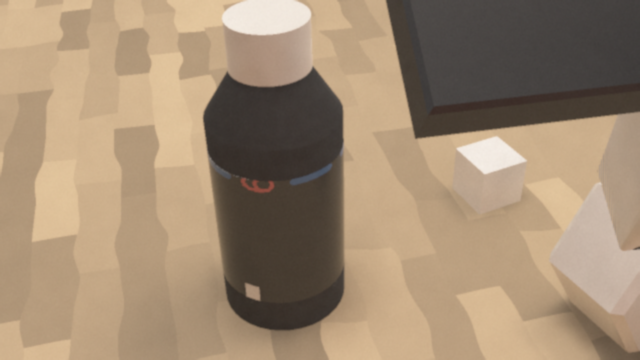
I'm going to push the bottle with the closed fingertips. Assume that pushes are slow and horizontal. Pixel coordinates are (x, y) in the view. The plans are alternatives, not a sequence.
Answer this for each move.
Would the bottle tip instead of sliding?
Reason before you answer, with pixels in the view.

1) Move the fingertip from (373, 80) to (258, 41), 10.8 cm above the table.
Center of mass: (278, 186)
The push is 10.8 cm up, and the edge of the base is 2.4 cm past the center of mass.
Tipping takes table friction over about 0.2, and most tables have more.
Answer: Yes

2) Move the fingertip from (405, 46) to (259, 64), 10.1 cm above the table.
Center of mass: (278, 186)
The push is 10.1 cm up, and the edge of the base is 2.4 cm past the center of mass.
Tipping takes table friction over about 0.2, and most tables have more.
Answer: Yes

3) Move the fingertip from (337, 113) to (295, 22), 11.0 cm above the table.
Center of mass: (278, 186)
The push is 11.0 cm up, and the edge of the base is 2.4 cm past the center of mass.
Tipping takes table friction over about 0.2, and most tables have more.
Answer: Yes
